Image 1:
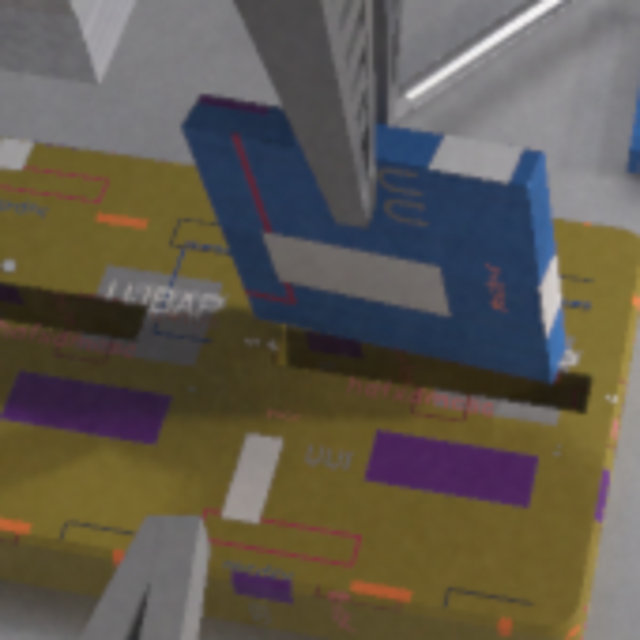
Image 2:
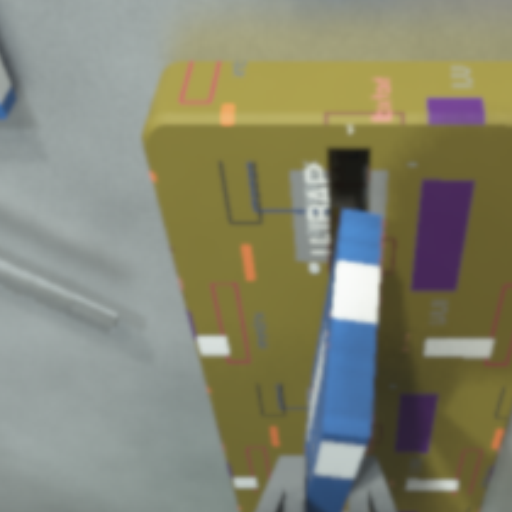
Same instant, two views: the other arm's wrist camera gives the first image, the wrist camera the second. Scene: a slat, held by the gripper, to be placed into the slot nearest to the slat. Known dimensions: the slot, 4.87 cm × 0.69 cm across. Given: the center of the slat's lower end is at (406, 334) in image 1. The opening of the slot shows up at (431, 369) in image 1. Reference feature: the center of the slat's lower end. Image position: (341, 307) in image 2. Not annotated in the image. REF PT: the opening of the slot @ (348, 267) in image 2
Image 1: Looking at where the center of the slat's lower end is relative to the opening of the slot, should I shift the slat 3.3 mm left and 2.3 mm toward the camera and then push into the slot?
Not yet. That move goes the wrong way. Swing the slat's back end 5.7° right and 4.6° toward the camera, pivoting on its leading end. Roll it 8.4° counterclockwise, as seen from its back end. Shift the slat 3.3 mm right and 2.3 mm toward the camera. Then guide it straight in.

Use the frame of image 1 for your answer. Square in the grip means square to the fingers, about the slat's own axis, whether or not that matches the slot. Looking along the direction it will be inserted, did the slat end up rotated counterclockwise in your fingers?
No

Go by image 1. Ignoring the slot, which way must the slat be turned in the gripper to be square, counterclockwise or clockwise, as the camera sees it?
It must be turned counterclockwise in the gripper.
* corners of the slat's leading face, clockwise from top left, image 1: (271, 288), (566, 350), (552, 383), (255, 318)
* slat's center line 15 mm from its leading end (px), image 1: (390, 267)
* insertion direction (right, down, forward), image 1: [0.01, 0.48, 0.88]
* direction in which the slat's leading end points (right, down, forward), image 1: [0.12, 0.54, 0.84]
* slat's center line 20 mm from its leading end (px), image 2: (334, 398)
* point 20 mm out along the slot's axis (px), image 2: (347, 346)
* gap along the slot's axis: 6.6 mm
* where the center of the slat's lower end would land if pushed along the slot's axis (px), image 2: (342, 282)
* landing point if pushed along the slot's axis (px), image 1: (409, 358)
